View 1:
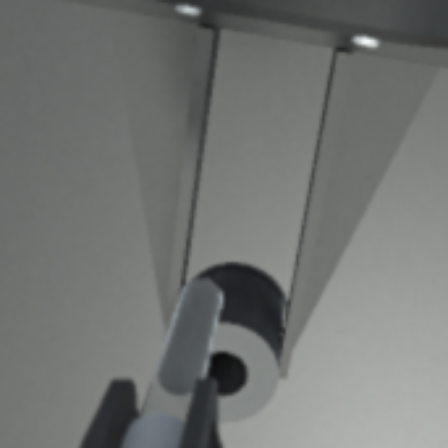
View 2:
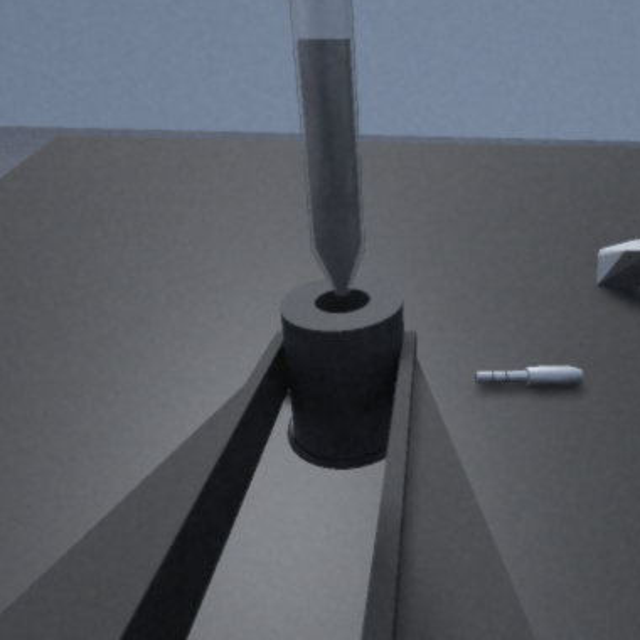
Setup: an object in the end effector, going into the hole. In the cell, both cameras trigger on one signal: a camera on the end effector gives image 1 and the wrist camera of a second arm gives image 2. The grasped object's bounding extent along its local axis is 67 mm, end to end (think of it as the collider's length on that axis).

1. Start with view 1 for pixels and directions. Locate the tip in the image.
[205, 283]
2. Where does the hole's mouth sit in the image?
[222, 374]
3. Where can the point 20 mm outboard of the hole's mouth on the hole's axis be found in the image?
[213, 422]
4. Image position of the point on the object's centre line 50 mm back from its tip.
[166, 421]
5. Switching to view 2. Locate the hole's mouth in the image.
[342, 300]
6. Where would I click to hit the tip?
[341, 292]
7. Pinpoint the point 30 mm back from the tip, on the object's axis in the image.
[327, 94]
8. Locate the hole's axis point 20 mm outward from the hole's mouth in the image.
[336, 210]
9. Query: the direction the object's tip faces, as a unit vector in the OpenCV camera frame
[0.00, 0.94, 0.35]
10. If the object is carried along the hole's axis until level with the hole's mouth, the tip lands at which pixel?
[347, 381]
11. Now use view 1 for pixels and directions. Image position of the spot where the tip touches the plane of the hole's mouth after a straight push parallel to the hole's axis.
[214, 253]
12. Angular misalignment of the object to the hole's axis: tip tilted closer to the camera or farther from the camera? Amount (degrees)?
0.0°
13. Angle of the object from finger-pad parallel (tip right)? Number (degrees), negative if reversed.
-0.1
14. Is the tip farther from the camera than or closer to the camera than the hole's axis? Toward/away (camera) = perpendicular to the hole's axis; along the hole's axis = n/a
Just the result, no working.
closer
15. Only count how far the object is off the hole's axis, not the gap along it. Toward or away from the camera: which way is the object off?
Toward the camera
